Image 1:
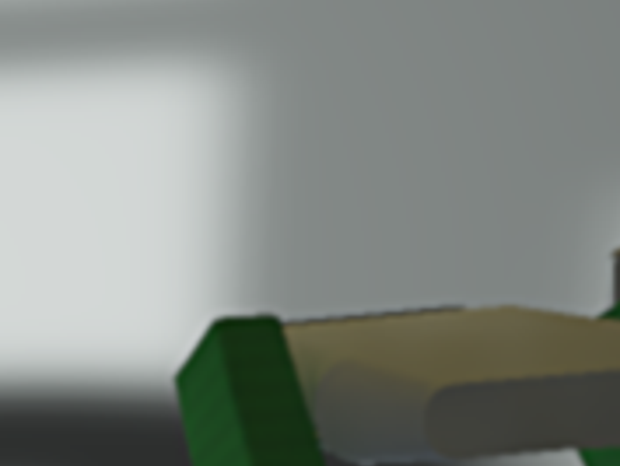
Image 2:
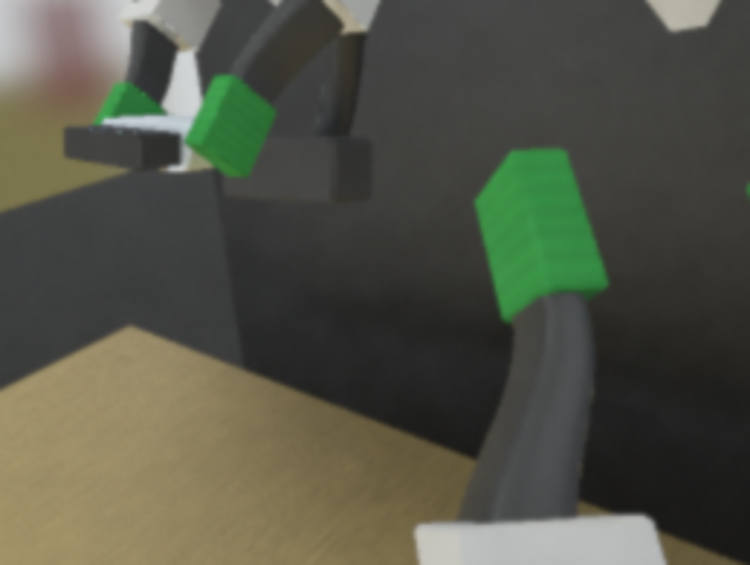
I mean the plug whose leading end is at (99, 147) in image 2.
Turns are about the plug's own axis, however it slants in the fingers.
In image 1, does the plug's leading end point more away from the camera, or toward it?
Away

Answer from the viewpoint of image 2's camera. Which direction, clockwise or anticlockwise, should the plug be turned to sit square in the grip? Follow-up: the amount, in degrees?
Anticlockwise, 3°

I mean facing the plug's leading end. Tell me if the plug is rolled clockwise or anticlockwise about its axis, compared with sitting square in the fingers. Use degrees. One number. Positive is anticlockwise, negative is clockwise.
-3

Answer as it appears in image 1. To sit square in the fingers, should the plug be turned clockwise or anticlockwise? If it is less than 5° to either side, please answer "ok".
ok
